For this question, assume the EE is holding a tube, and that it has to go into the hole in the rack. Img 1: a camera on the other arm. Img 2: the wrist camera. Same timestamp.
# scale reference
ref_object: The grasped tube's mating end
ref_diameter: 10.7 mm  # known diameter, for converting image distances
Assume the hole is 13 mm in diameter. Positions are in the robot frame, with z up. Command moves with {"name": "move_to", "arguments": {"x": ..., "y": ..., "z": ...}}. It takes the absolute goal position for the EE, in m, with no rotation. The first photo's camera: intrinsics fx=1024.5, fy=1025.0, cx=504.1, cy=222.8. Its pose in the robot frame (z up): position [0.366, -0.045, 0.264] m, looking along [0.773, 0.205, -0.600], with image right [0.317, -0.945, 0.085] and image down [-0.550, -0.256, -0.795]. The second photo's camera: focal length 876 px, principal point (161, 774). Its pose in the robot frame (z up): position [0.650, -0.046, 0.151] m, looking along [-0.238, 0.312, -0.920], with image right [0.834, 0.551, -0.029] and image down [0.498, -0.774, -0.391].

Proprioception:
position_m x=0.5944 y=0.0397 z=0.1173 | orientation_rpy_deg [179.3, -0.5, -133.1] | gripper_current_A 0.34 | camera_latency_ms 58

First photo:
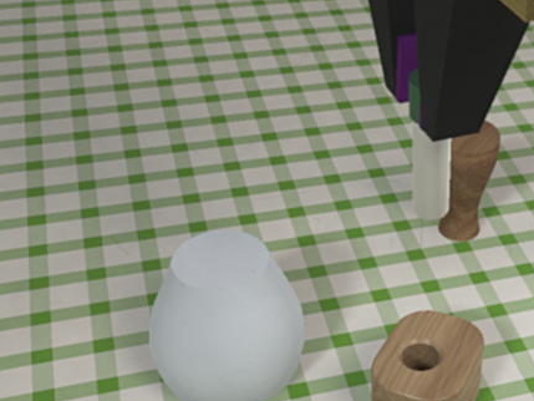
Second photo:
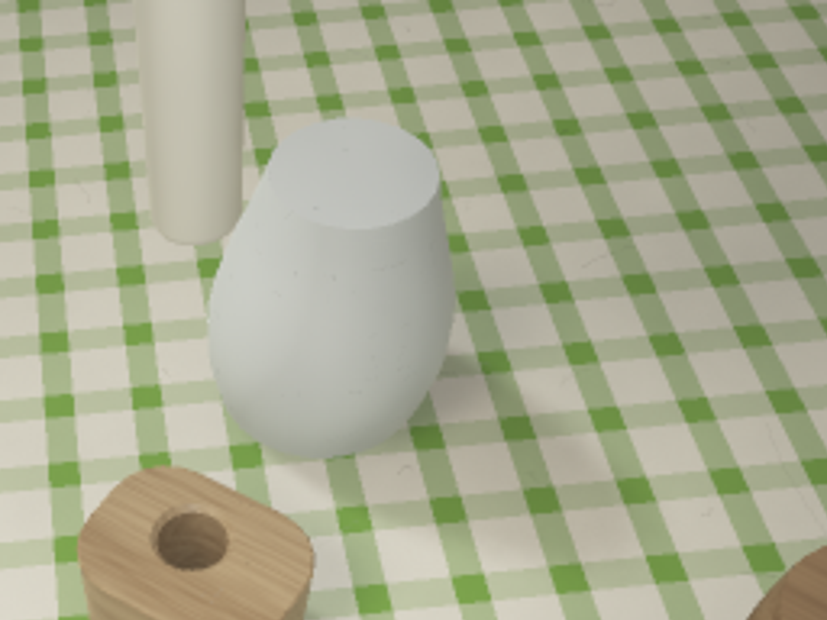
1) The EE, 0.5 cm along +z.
{"name": "move_to", "arguments": {"x": 0.5944, "y": 0.0397, "z": 0.1223}}

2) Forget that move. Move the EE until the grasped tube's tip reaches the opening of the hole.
{"name": "move_to", "arguments": {"x": 0.5938, "y": 0.0404, "z": 0.0579}}
